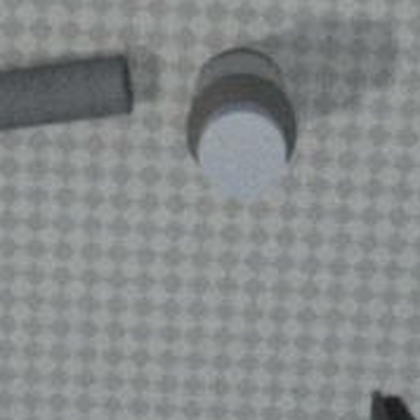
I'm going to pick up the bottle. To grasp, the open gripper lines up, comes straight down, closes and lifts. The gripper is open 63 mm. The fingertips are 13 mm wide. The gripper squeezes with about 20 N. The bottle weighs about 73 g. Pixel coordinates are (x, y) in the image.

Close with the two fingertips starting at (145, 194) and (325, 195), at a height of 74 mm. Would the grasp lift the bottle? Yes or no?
No
